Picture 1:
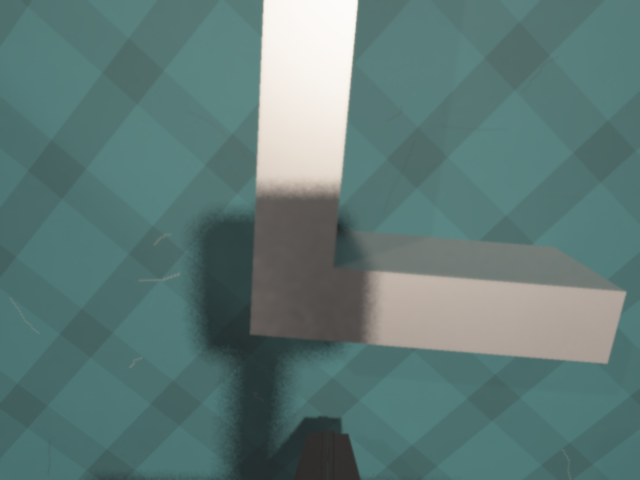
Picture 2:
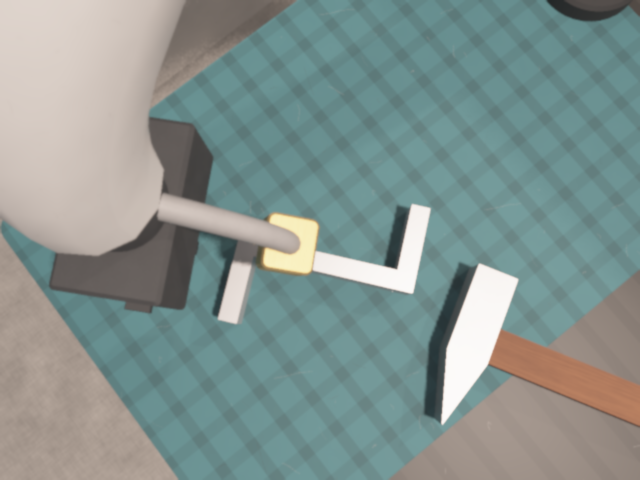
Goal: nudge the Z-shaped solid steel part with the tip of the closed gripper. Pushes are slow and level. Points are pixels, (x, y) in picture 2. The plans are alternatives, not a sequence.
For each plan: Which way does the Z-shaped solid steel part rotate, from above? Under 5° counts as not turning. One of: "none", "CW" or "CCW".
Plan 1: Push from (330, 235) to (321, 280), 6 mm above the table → none
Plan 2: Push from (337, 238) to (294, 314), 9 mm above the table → none
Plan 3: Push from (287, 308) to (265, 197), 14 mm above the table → CW
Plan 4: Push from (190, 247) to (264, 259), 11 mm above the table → none
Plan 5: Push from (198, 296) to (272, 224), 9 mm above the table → CW
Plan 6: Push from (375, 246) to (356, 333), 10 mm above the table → CW
